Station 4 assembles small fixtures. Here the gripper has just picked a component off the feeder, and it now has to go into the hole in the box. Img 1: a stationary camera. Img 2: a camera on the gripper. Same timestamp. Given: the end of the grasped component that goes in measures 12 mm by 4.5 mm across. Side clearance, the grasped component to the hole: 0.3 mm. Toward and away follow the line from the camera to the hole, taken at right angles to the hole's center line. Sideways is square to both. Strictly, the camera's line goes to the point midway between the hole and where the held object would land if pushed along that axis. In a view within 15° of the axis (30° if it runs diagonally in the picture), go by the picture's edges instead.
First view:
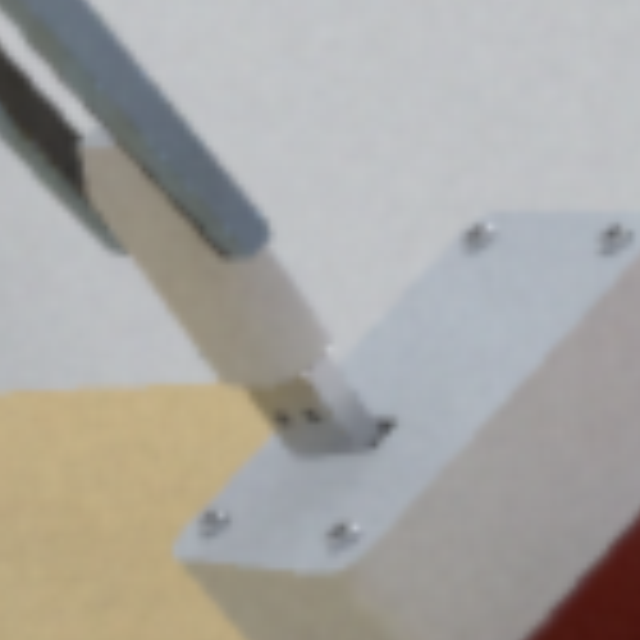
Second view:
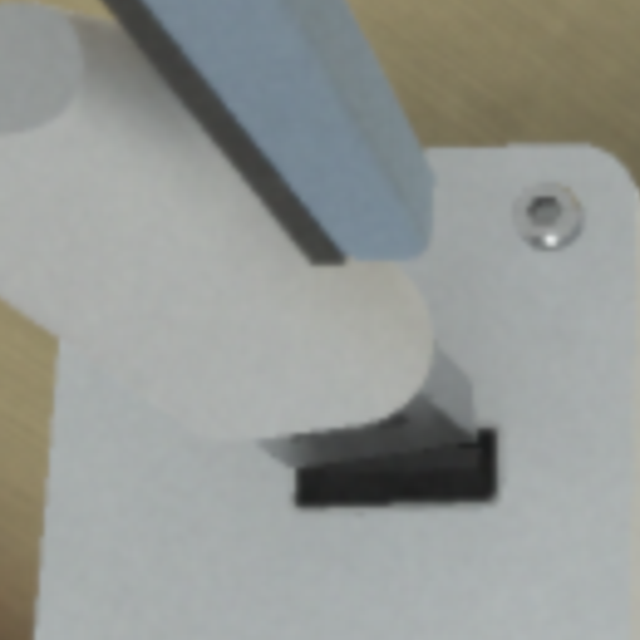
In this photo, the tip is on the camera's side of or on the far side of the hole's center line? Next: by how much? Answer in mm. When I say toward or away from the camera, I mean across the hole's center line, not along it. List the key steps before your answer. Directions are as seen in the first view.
The first view: tip at (338, 445), hole at (352, 433)
The second view: tip at (379, 422), hole at (396, 468)
Let g be the gap along the axis, d the offset away from the first view's camera, and s the offset to the right in the first view
s ≈ -2.2 mm
In the first view it looks -0.1 mm out along the axis: 0.92 g + 0.4 d = -0.1
In the second view it looks 2.7 mm out along the axis: 0.5 g - 0.79 d - 0.34 s = 2.7
Solving: g = 0.8 mm, d = -2.0 mm
So: Camera's side, 2.0 mm
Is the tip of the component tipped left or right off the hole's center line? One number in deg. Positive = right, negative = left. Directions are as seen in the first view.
-4
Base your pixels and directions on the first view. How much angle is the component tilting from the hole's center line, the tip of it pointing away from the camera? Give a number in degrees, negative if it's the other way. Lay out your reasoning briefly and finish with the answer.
If it were straight, the component would be seen about 66° from end-on
It's seen about 68° from end-on
Its rear end leans 68 - 66 = 2° away from the camera, so its tip points towards the camera
So: -2
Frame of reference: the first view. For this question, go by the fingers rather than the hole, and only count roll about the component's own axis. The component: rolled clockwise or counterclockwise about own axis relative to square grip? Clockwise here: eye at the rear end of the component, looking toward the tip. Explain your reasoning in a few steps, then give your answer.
Across its tip, its midline runs from (326, 457) to (349, 433)
Square in the fingers, that would run from (325, 457) to (351, 433)
So it's rolled about 6° counterclockwise
So: Counterclockwise
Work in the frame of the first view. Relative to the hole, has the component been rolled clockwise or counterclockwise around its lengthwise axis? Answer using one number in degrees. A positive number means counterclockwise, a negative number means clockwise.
6
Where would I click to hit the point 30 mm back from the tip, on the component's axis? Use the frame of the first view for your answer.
(189, 237)
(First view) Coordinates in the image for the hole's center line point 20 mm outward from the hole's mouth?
(243, 304)
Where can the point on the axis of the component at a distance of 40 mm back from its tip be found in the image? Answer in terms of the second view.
(37, 129)
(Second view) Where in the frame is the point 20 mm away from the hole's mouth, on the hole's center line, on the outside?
(260, 325)
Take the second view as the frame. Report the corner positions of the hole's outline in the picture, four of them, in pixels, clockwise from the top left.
(297, 434), (498, 427), (496, 502), (293, 509)
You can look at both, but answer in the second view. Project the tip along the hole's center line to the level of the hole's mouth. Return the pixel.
(384, 427)
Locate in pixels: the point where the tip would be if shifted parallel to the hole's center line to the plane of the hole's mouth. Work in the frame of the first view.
(342, 449)
